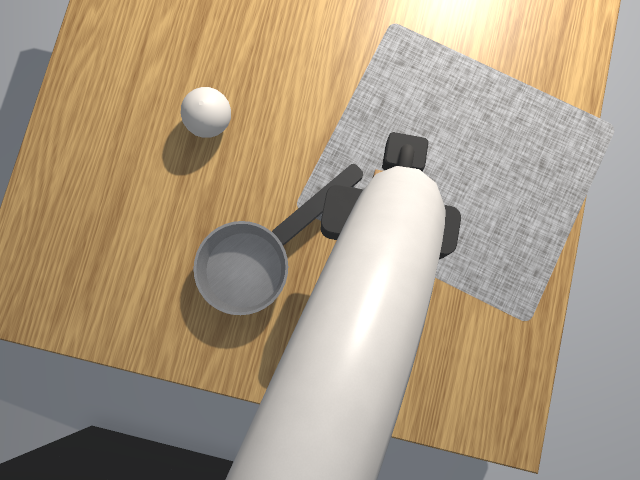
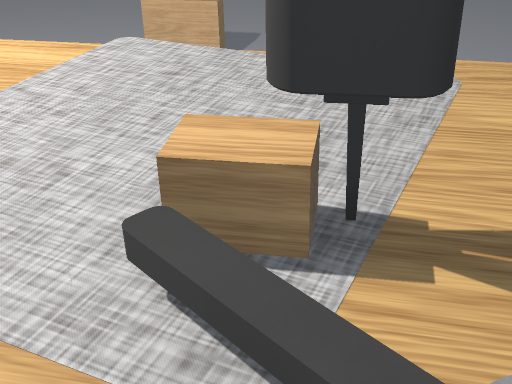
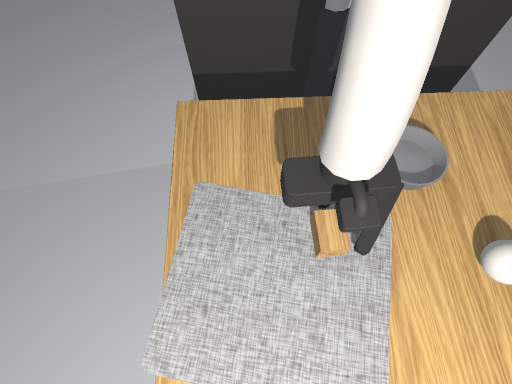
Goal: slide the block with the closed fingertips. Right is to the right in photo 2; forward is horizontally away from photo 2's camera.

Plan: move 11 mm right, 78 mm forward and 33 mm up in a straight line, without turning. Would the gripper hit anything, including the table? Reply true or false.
false
